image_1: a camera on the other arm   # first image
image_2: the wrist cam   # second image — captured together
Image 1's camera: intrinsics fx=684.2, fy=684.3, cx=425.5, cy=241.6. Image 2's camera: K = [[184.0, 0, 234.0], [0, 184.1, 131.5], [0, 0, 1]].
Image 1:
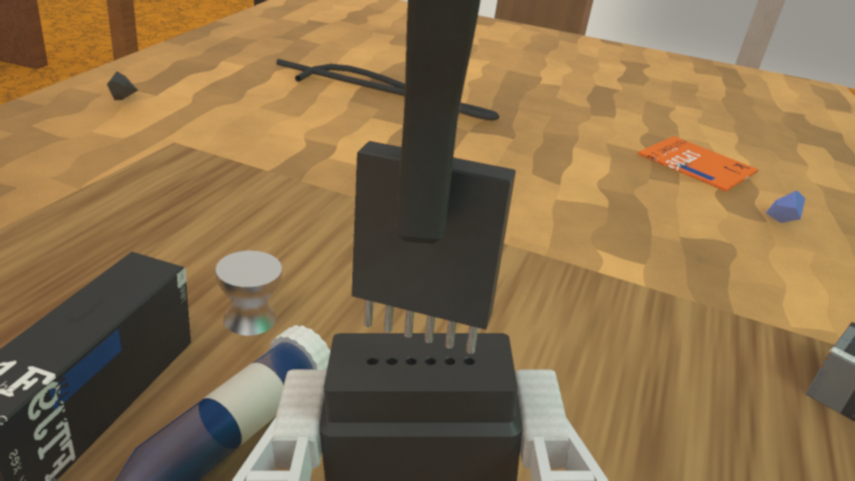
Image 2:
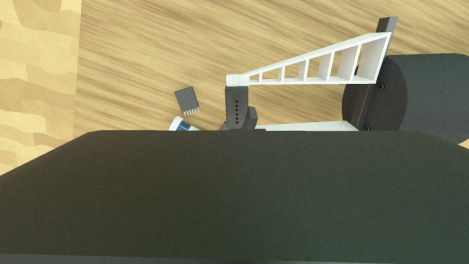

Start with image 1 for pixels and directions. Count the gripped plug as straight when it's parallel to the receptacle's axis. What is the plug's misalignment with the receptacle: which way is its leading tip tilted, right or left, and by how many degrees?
Left, 5 degrees
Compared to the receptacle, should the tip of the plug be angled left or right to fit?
Right.
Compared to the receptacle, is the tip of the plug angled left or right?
Left.
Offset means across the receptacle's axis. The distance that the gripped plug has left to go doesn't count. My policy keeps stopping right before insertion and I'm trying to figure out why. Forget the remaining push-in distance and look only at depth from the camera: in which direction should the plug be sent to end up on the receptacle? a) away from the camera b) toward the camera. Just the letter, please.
a
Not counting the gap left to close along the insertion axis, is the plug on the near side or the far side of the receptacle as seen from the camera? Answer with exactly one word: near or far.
near
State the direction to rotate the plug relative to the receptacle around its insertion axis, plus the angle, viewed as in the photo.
counterclockwise, 17°
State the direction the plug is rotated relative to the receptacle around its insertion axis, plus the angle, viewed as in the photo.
clockwise, 17°
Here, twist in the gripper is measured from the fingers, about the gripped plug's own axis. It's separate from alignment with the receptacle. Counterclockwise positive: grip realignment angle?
+16°
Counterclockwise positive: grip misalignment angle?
-16°
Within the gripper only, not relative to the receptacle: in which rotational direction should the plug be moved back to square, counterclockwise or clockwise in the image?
Counterclockwise
